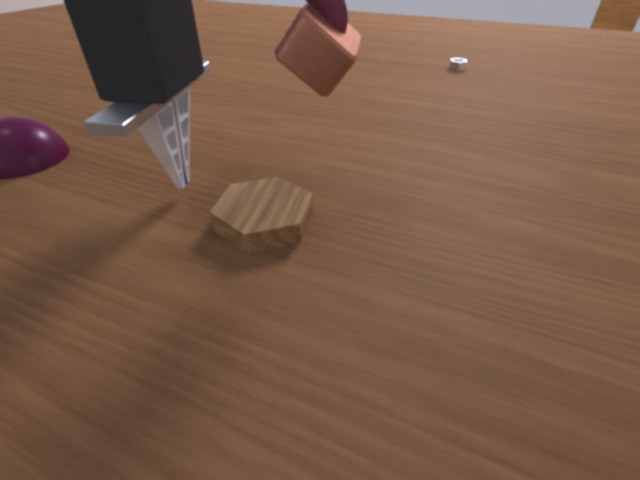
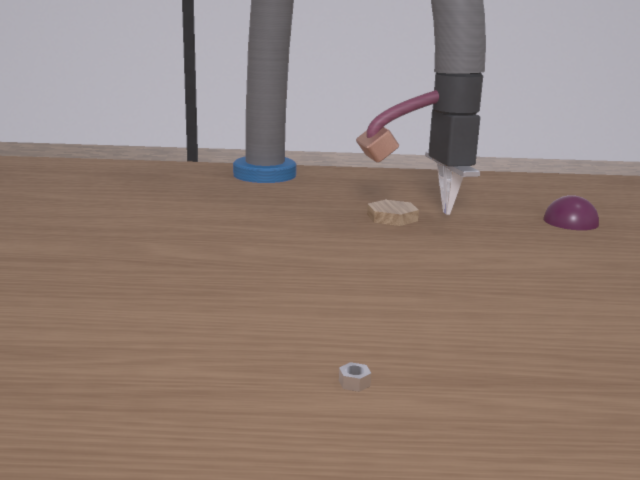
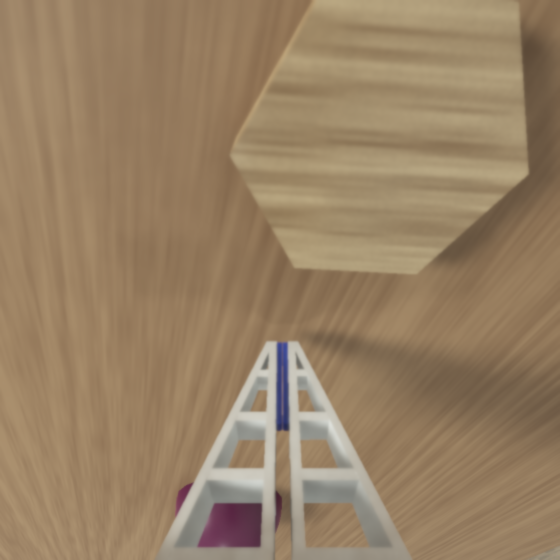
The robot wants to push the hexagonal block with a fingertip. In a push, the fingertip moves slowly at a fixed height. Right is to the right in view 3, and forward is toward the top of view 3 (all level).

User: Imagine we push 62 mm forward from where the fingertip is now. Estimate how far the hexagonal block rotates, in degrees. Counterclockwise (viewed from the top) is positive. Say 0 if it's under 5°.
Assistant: -31
